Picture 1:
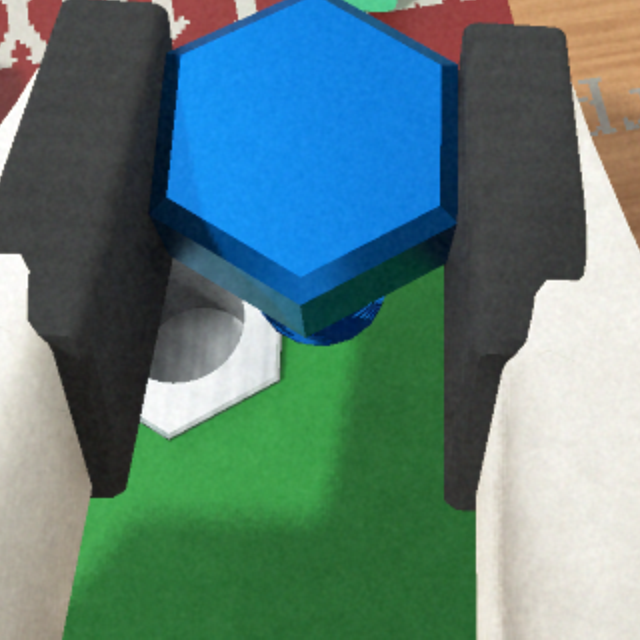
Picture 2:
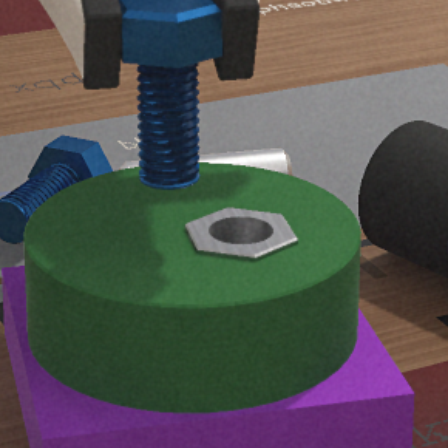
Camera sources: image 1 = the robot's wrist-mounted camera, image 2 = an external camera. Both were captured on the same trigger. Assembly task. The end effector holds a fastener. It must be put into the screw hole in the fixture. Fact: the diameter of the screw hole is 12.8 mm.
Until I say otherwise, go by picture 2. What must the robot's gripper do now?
Tilt the fastener's rear end 2 degrees to the near side, pivoting on its bottom. Move the fastener 1.4 cm right and 0.3 cm to the far side. Then guide it straight in.
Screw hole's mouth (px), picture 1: (179, 319)
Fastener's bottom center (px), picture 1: (321, 283)
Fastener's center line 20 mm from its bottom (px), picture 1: (315, 211)
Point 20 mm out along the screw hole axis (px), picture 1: (147, 253)
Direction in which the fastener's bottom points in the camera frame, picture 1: [-0.08, 0.37, 0.93]
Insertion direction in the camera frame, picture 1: [-0.08, 0.40, 0.91]
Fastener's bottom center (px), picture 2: (169, 179)
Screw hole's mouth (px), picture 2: (240, 230)
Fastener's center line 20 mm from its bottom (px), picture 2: (167, 80)
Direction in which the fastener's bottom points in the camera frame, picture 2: [0.00, 0.95, 0.30]
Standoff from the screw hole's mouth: 1.2 cm
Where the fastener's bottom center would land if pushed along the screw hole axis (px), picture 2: (169, 237)
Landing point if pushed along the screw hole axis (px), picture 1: (324, 320)
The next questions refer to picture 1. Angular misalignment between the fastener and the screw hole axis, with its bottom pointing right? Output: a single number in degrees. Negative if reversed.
1
